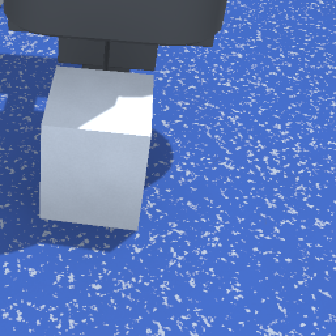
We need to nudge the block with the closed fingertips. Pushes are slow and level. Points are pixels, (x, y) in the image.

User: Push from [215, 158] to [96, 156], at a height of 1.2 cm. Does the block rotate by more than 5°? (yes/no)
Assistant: yes

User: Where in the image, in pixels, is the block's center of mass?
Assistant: [96, 147]
